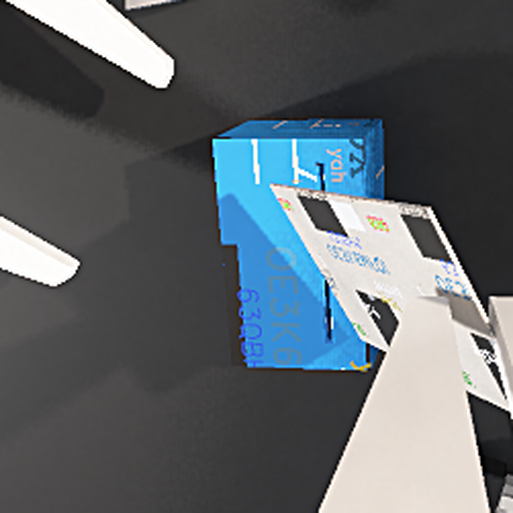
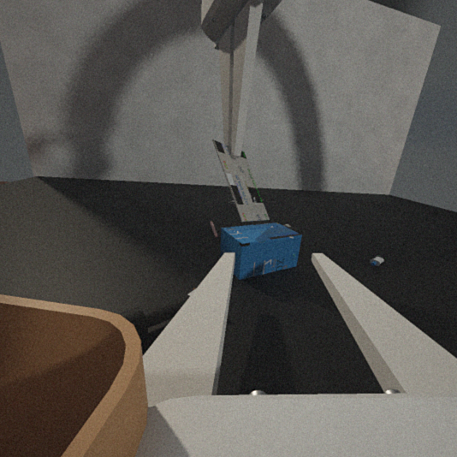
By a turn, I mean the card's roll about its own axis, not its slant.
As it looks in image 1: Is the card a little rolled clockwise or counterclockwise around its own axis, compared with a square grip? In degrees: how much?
Counterclockwise, 32°
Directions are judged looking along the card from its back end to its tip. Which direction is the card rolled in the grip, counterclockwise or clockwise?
Counterclockwise
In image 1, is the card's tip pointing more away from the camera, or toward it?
Away
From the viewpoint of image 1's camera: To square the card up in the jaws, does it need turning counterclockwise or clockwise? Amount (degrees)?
Clockwise, 32°
